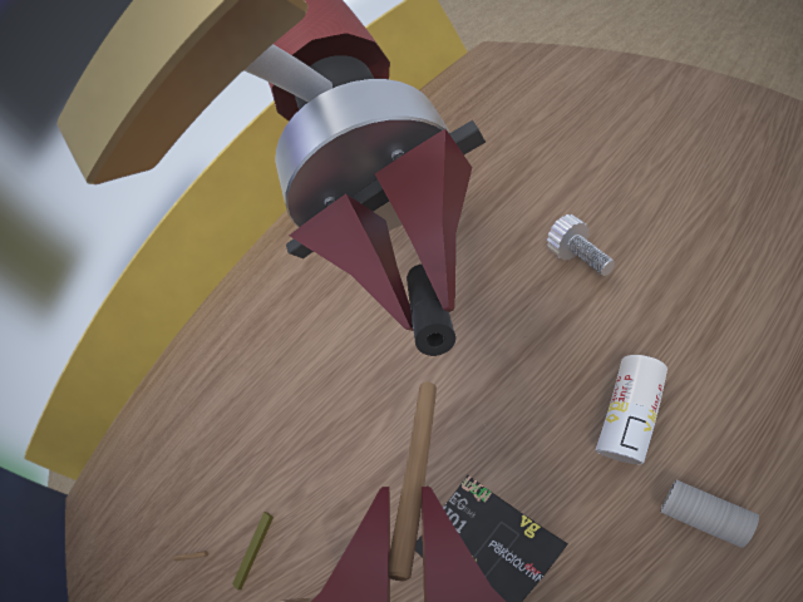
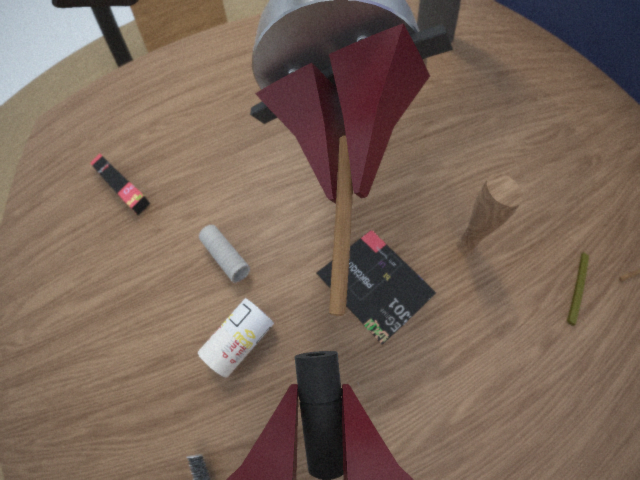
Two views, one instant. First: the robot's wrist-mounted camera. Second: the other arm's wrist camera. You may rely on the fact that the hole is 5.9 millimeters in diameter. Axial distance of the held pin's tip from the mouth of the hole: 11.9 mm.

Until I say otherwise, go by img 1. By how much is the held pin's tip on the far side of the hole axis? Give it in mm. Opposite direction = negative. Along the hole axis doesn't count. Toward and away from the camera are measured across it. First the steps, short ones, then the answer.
Img 1: leading end at [428, 386], hole at [435, 340]
Img 2: leading end at [337, 314], hole at [316, 354]
Let g be the gap along the axis, d the offset away from img 1's camera, and s the offset to the right in img 1
s ≈ -5.0 mm
In img 1 it looks 14.4 mm out along the axis: 0.64 g + 0.77 d + 0.02 s = 14.4
In img 2 it looks 12.7 mm out along the axis: 0.99 g + 0.13 d + 0.07 s = 12.7
Solving: g = 12.0 mm, d = 8.8 mm
So: 8.8
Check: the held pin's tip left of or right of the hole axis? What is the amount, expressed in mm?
Left, 5.0 mm
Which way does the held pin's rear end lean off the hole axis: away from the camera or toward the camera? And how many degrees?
Toward, 3°
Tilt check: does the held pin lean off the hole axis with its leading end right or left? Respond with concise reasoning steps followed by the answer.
Leading end at [428, 386]
50 mm back along its center line: [406, 528]
If it were straight, that would be at [449, 529]
The difference has a component of 41.7 px left
At about 4.17 px/mm, that's 41.7 / 4.17 = 10.0 mm
Its rear end leans asin(10.0 / 50) = 12° that way, so its leading end points right
So: Right
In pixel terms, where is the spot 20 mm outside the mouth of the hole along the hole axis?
[443, 382]
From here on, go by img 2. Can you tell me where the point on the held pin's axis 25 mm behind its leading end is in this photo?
[341, 241]
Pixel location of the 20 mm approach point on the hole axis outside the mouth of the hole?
[310, 292]
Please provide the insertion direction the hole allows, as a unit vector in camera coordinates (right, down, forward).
[0.10, 0.97, -0.22]
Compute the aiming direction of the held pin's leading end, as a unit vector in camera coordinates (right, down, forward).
[-0.07, 0.99, -0.10]
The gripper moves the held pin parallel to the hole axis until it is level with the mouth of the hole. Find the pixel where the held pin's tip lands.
[340, 349]
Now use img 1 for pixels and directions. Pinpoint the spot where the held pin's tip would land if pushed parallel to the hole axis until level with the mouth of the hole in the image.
[424, 362]
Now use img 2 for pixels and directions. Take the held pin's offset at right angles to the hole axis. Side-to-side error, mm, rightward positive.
8.1 mm
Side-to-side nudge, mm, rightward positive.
-8.1 mm
